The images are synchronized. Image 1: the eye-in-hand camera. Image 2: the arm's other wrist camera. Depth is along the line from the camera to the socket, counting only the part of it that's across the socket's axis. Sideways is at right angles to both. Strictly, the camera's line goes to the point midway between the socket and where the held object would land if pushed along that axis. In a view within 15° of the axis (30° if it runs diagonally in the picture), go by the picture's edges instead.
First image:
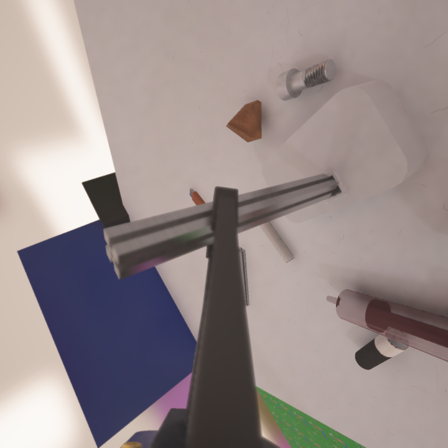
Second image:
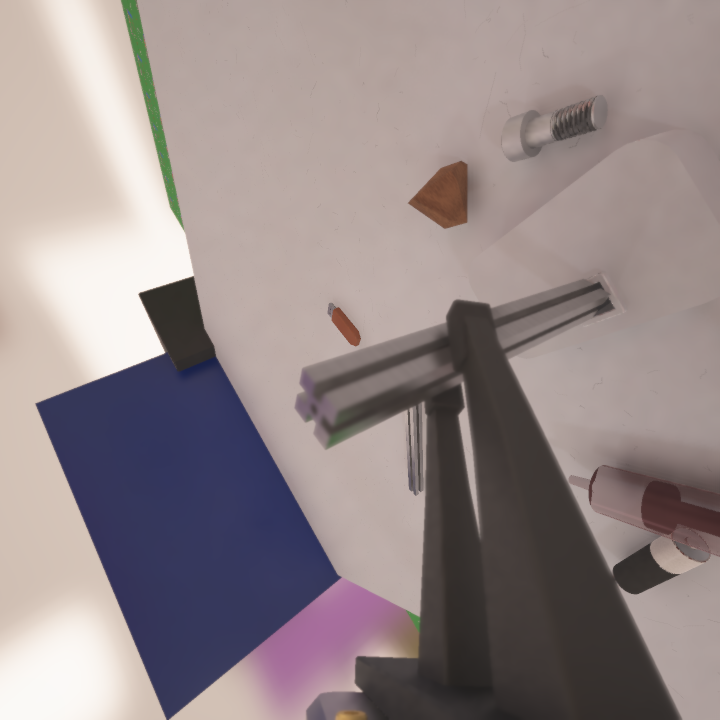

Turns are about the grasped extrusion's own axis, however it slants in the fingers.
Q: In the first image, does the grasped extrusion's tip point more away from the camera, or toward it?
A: Away
